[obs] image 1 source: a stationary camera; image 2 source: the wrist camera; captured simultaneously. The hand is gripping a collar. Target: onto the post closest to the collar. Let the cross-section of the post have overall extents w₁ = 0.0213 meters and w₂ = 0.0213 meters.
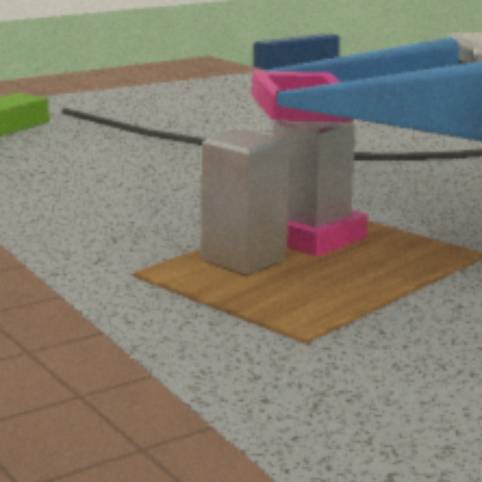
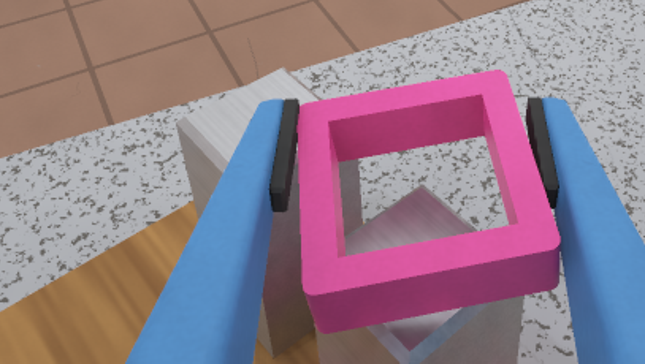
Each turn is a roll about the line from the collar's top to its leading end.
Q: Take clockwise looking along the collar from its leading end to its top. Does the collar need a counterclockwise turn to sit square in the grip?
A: Yes
